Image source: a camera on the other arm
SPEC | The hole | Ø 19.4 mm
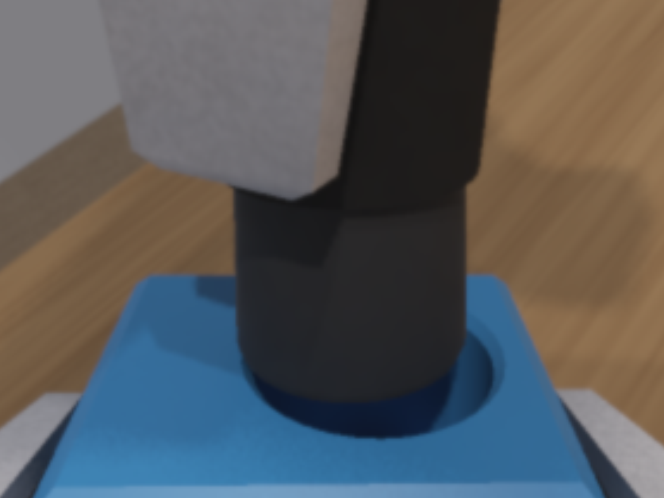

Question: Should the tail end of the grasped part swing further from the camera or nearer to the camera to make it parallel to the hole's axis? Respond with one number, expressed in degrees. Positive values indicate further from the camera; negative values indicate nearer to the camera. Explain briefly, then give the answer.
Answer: Tip at [351, 338]
10 mm back along its center line: [349, 218]
If it were straight, that would be at [352, 220]
The difference has a component of 1.9 px further from the camera
At about 5.07 px/mm, that's 1.9 / 5.07 = 0.4 mm
Its tail end leans asin(0.4 / 10) = 2° that way, so its tip points nearer to the camera
Final answer: -2

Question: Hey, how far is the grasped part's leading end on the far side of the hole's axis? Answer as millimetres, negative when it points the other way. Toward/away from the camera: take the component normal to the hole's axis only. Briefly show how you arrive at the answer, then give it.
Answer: Tip at [351, 338], hole at [372, 349]
Gap along the axis ≈ 0.5 mm
Pushed straight in, it lands at [351, 344]
Its miss has a component of 4.9 px further from the camera
Scale that way ≈ 6.98 px/mm
Offset = 4.9 / 6.98 = 0.7 mm
Final answer: 0.7

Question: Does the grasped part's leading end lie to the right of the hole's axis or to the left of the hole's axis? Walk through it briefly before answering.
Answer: Tip at [351, 338], hole at [372, 349]
Gap along the axis ≈ 0.5 mm
Pushed straight in, it lands at [351, 344]
Its miss has a component of 21.1 px to the left
Scale that way ≈ 12.29 px/mm
Offset = 21.1 / 12.29 = 1.7 mm
Final answer: left

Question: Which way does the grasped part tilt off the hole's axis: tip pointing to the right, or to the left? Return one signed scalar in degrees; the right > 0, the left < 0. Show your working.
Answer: Tip at [351, 338]
10 mm back along its center line: [349, 218]
If it were straight, that would be at [352, 220]
The difference has a component of 3.1 px to the left
At about 12.39 px/mm, that's 3.1 / 12.39 = 0.3 mm
Its tail end leans asin(0.3 / 10) = 2° that way, so its tip points to the right
Final answer: 2

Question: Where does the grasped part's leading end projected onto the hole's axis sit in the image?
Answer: [372, 343]
